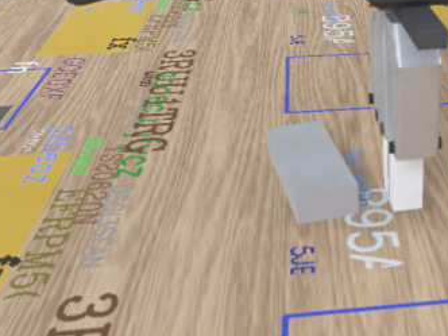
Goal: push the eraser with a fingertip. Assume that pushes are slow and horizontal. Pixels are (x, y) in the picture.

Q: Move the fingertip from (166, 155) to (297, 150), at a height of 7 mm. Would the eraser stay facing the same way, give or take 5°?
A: No.
